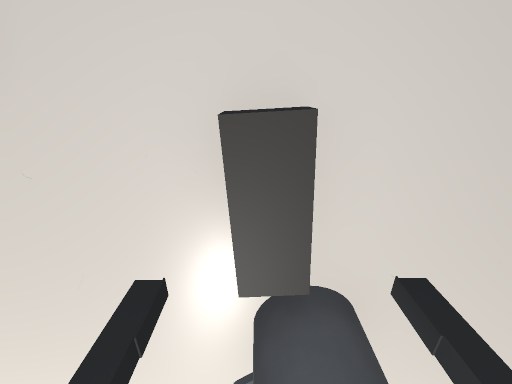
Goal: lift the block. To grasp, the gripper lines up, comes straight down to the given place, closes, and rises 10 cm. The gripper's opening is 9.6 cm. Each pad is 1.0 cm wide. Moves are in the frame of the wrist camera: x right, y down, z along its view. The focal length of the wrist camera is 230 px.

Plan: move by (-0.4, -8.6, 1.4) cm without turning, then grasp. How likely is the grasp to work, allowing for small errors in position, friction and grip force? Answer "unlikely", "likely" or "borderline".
unlikely

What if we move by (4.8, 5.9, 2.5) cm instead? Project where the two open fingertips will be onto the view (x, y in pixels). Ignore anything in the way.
(274, 377) and (453, 375)

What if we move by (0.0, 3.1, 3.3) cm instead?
(189, 317) and (358, 316)

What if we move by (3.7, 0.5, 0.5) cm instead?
(253, 294) and (467, 292)

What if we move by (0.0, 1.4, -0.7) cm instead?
(159, 329) and (403, 327)

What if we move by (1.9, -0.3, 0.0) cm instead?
(210, 279) and (436, 277)
